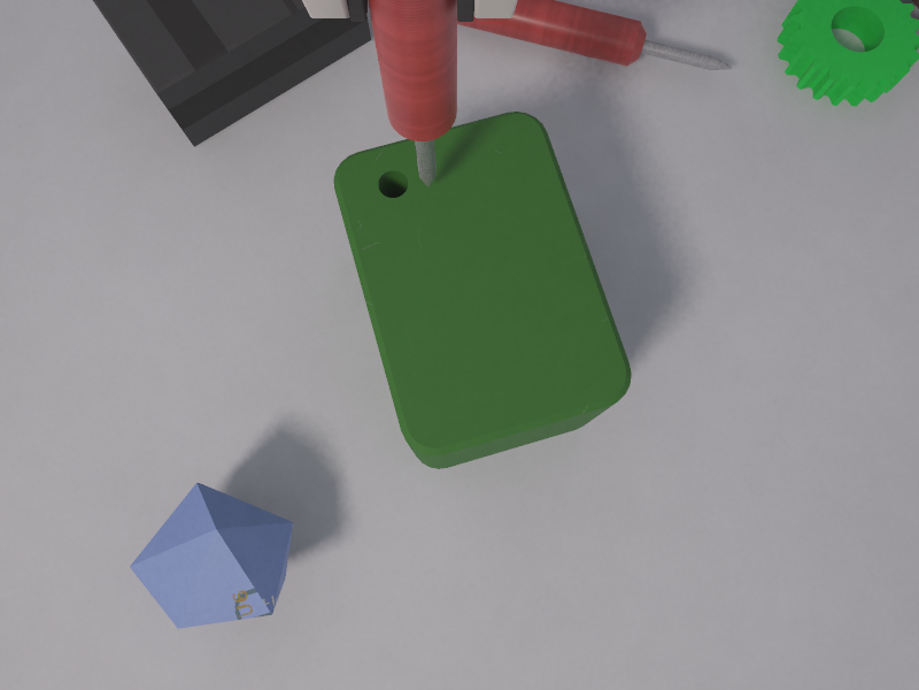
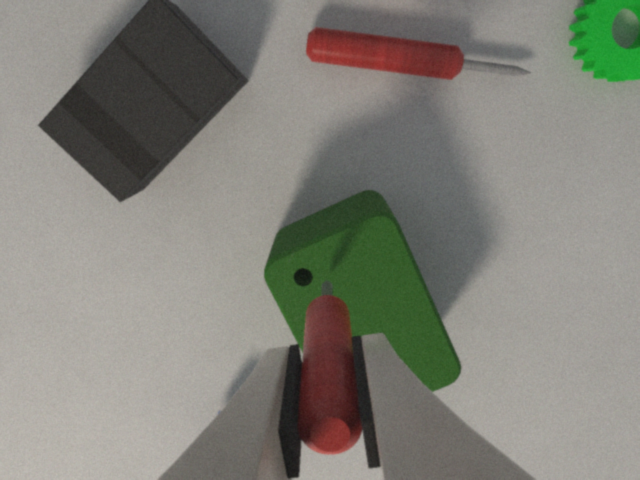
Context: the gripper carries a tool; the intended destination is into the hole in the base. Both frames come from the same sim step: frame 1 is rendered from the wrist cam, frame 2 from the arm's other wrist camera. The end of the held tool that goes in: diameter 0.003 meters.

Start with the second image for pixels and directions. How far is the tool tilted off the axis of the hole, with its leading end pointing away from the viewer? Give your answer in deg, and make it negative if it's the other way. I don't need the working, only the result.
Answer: 0
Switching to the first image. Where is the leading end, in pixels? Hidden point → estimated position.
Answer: (428, 185)
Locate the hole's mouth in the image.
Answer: (393, 184)
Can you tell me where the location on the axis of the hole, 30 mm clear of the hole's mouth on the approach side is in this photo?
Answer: (373, 80)
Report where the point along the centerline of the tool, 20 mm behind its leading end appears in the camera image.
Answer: (423, 122)
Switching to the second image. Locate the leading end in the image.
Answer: (326, 280)
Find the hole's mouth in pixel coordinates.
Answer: (303, 277)
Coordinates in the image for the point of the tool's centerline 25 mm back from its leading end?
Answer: (327, 318)
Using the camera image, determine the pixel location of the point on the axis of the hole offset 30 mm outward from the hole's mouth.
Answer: (298, 322)
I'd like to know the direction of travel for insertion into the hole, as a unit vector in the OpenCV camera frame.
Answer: [0.01, -0.25, 0.97]
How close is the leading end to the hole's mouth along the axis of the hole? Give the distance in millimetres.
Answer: 2 mm
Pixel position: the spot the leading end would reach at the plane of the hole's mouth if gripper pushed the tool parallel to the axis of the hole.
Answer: (326, 278)
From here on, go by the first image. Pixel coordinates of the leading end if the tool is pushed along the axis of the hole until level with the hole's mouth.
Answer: (428, 190)
